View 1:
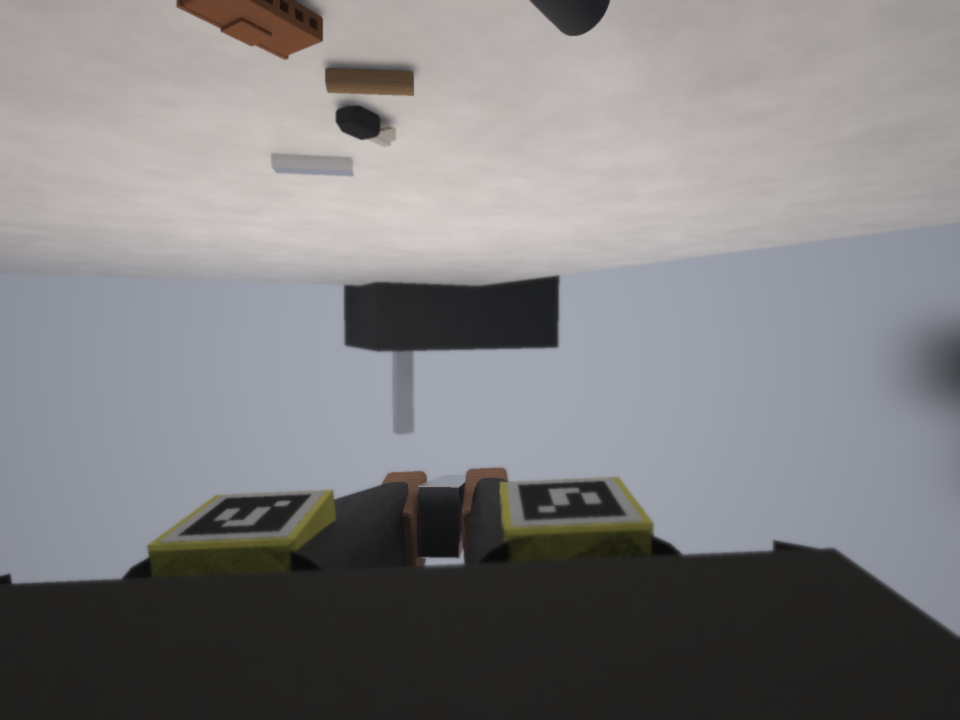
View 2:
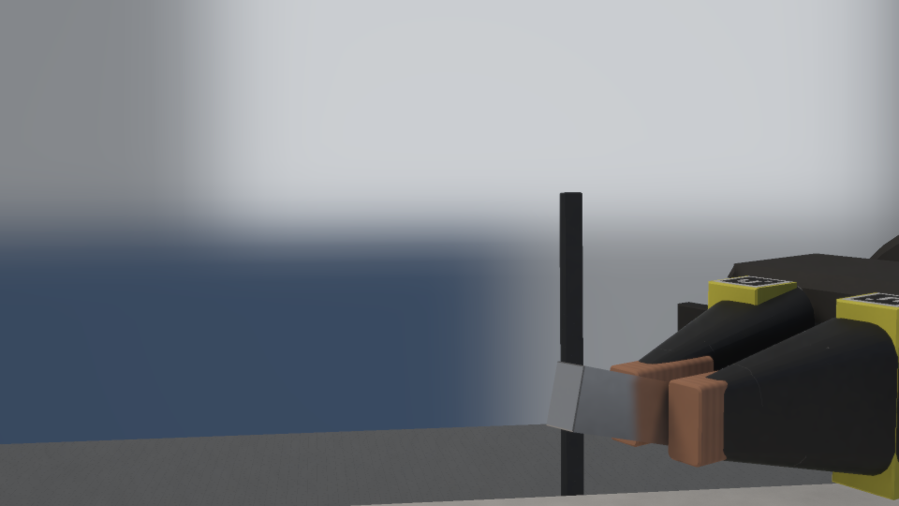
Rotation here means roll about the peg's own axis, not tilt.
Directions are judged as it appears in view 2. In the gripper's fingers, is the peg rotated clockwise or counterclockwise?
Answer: counterclockwise
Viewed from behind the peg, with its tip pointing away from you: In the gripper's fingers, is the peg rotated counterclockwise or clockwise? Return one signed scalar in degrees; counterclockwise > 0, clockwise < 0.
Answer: -3
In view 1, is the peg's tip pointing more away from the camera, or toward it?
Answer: away
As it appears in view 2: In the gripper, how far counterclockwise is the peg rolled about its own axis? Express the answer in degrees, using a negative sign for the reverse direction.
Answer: +3
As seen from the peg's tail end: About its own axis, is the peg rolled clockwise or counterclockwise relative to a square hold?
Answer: clockwise
